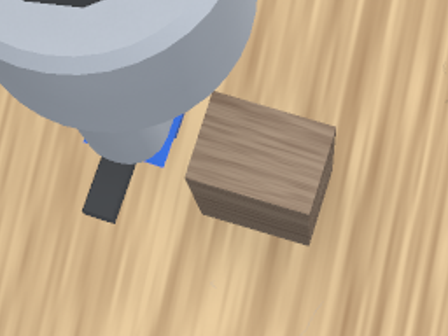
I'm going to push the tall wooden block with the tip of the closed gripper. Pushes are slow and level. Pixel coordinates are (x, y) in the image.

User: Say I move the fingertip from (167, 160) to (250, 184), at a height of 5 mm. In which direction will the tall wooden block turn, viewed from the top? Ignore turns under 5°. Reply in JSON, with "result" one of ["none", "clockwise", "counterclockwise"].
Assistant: {"result": "none"}
